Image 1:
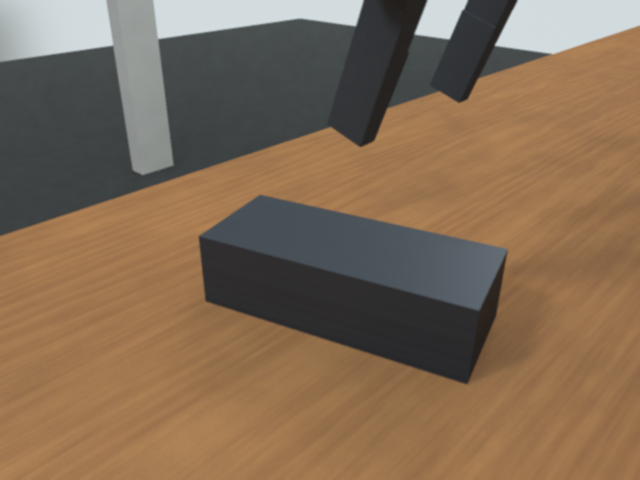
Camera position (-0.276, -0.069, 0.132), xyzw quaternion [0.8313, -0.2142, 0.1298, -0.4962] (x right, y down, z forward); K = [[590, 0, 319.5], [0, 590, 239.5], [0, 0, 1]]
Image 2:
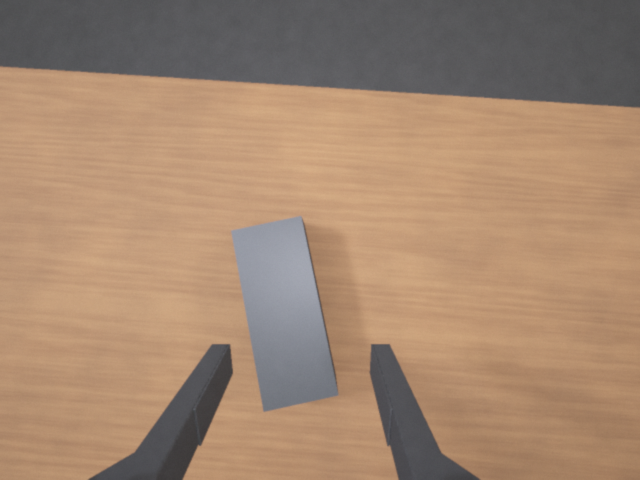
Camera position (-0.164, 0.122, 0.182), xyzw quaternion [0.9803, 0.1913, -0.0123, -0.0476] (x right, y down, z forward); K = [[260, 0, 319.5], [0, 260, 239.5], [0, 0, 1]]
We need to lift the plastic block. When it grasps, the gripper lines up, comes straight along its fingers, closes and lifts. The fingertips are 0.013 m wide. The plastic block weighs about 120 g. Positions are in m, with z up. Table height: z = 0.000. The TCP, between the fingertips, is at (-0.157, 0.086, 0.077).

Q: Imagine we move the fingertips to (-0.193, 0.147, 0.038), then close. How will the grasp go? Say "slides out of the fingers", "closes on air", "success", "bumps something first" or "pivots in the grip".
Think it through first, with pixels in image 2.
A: Open fingertips: (241, 205) and (336, 205)
Their height above the table: 0.038 m
Way in: clear.
Between the pads: nothing. They close 0.020 m to the side of it.
Answer: closes on air

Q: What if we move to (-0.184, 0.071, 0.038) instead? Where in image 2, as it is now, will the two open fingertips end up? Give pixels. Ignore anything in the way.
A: (200, 339) and (301, 339)

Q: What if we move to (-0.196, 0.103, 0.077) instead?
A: (161, 281) and (295, 281)

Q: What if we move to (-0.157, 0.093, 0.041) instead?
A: (260, 322) and (362, 322)

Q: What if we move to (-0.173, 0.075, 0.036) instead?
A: (223, 340) and (322, 340)

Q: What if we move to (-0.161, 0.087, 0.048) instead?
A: (246, 332) and (354, 332)

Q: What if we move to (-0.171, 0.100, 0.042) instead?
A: (241, 299) and (343, 299)

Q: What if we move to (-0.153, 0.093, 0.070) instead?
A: (255, 340) and (383, 340)

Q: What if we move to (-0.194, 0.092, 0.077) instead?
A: (155, 306) and (291, 306)
